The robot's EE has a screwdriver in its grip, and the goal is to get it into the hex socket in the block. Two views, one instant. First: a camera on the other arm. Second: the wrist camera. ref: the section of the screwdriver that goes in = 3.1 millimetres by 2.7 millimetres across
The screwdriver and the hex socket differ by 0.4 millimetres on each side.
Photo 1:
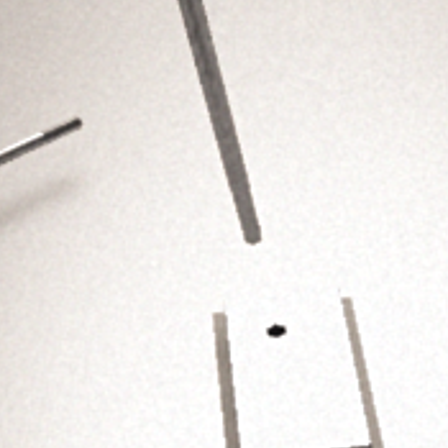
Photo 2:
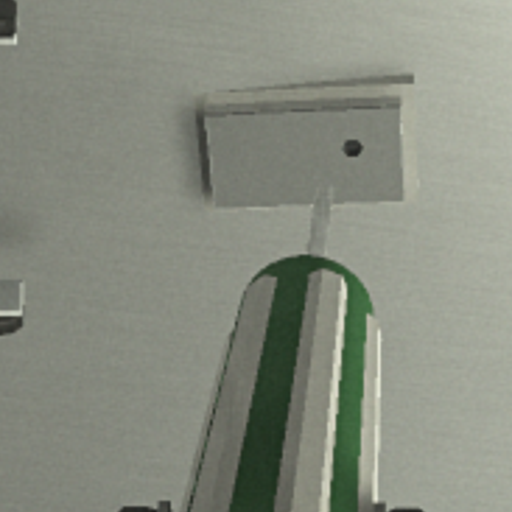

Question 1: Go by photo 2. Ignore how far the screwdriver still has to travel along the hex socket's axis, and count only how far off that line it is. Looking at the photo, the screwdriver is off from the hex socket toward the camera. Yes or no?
Yes
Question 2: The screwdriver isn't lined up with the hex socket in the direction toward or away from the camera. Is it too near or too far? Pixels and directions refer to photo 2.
Too near
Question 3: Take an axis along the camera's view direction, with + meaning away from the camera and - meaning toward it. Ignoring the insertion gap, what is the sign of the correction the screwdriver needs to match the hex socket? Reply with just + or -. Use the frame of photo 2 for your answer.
+
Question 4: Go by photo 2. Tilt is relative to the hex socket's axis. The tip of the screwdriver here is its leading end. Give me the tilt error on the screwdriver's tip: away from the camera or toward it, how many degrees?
Away from the camera, 7°
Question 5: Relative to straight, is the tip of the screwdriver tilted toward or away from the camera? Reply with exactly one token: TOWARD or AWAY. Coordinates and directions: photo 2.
AWAY
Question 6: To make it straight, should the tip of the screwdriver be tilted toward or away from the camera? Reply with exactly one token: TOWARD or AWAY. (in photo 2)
TOWARD
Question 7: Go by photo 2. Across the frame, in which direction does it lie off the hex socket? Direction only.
left
